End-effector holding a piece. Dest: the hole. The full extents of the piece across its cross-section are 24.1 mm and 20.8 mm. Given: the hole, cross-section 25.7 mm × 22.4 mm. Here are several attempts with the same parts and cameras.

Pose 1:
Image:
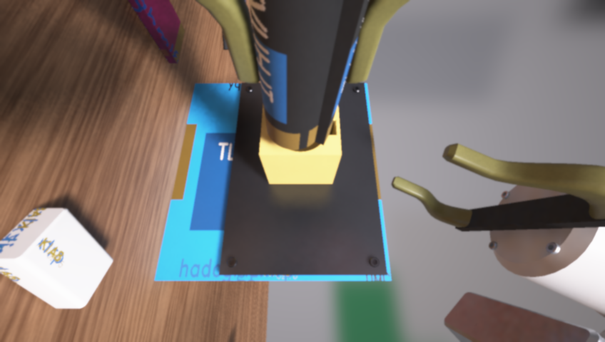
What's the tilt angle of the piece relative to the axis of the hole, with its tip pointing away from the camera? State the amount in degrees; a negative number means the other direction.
0
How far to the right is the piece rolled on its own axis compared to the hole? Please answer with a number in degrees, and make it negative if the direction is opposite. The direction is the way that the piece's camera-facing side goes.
-25
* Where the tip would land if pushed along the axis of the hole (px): [294, 134]
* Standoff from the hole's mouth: 6.6 mm

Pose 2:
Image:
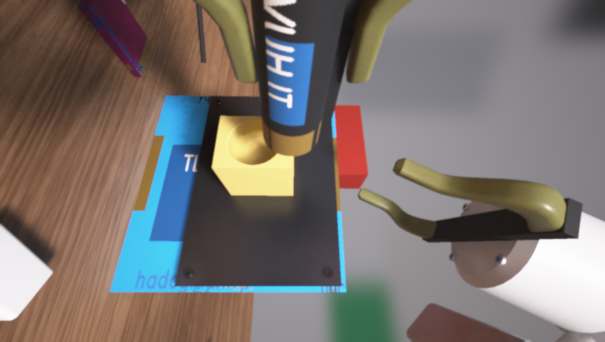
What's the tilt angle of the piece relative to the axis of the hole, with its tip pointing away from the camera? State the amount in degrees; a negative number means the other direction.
-5
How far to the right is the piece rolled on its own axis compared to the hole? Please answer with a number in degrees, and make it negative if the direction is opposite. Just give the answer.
9
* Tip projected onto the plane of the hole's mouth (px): [291, 149]
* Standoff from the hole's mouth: 12.3 mm
